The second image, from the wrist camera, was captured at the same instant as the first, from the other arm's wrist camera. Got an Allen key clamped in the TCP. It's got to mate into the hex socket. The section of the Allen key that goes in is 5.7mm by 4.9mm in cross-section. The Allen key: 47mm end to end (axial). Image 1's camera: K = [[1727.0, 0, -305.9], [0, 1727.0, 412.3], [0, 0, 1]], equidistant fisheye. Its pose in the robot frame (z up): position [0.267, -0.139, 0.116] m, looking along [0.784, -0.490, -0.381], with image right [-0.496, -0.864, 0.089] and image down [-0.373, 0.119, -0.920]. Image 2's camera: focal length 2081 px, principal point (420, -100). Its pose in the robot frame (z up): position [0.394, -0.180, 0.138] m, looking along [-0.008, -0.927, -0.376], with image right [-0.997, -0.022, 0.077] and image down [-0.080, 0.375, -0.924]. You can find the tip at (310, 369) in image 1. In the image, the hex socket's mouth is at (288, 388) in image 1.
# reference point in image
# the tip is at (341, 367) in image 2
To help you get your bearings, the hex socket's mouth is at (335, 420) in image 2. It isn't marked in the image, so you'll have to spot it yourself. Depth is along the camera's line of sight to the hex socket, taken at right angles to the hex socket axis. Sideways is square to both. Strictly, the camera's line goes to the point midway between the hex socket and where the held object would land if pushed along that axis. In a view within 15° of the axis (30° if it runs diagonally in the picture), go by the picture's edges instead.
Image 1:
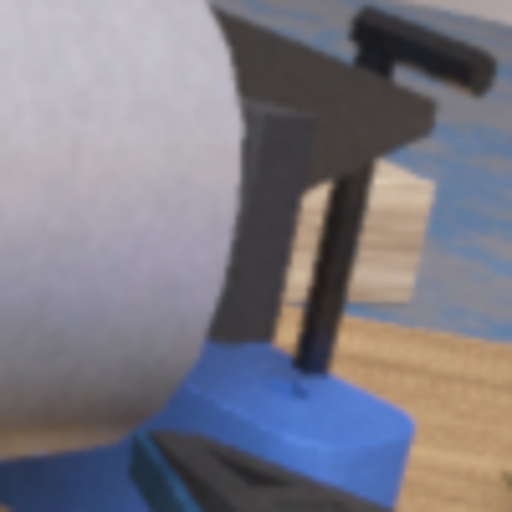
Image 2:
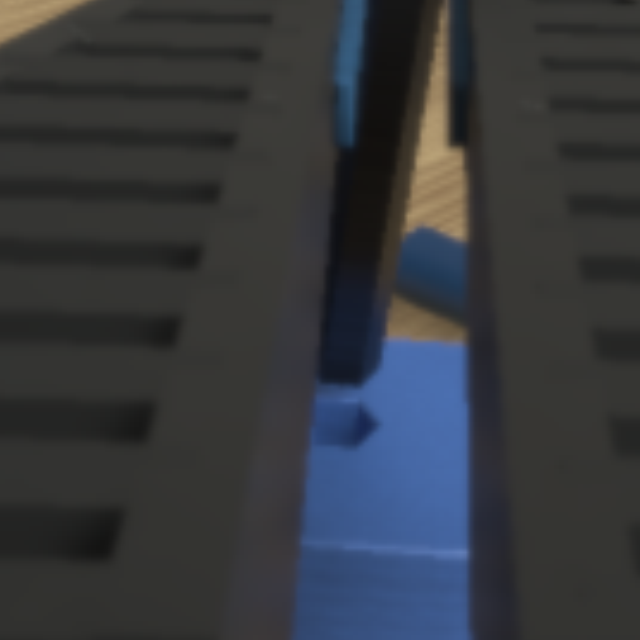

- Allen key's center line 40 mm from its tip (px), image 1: (373, 70)
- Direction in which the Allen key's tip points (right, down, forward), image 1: [-0.06, 0.88, 0.47]
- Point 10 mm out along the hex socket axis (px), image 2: (343, 305)
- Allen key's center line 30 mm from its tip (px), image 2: (397, 24)
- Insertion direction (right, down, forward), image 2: [-0.08, 0.92, 0.38]
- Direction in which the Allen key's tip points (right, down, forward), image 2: [-0.14, 0.88, 0.44]
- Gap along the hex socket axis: 2.3 mm
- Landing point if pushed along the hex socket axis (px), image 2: (339, 392)
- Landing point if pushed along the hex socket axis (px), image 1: (306, 386)
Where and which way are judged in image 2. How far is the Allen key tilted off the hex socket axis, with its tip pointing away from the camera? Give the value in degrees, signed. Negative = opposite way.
4
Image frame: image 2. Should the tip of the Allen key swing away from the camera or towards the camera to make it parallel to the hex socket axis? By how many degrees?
Towards, 4 degrees
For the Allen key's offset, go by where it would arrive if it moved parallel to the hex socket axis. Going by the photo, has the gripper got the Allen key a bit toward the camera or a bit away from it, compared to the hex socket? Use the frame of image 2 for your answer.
A bit away from the camera, 3.5 mm.
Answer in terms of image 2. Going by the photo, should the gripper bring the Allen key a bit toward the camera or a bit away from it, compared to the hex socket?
A bit toward the camera, 3.5 mm.
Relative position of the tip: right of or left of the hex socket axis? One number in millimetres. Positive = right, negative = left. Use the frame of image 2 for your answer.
0.2
